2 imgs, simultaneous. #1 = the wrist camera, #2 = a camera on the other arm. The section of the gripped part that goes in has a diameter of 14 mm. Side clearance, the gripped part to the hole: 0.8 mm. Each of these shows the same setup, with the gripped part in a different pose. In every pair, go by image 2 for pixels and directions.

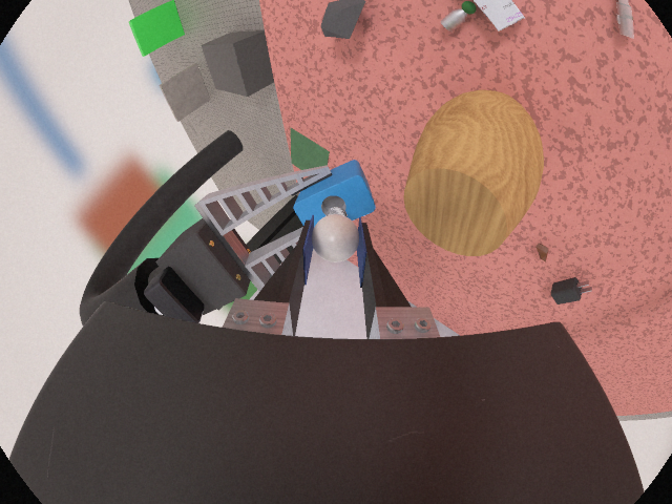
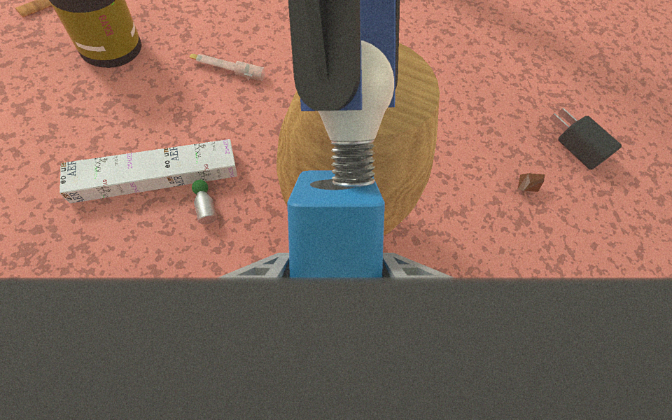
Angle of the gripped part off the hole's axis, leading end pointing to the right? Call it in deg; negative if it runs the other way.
2

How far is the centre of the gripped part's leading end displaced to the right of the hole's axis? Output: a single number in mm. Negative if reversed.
6

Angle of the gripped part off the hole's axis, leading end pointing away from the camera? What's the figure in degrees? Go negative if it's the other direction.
-1

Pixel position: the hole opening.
(334, 184)

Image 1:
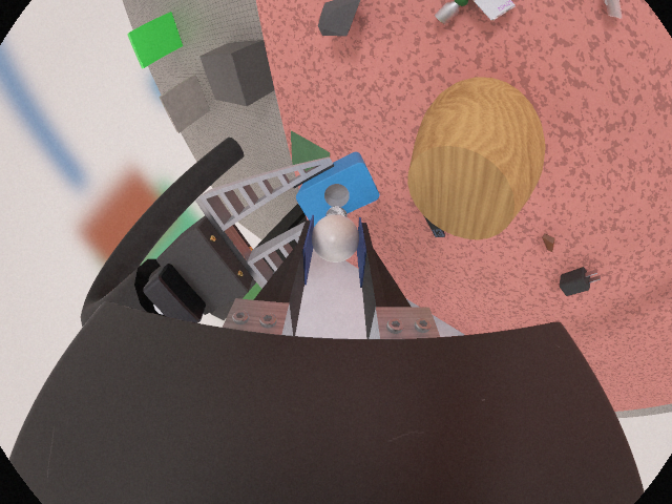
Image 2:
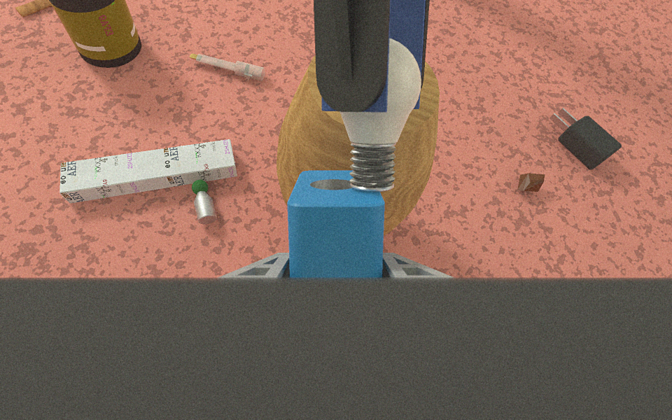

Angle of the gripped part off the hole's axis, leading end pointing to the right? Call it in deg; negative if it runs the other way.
0

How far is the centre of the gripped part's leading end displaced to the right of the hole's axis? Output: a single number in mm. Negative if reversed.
12

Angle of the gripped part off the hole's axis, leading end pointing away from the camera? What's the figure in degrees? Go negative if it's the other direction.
0

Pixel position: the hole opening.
(334, 184)
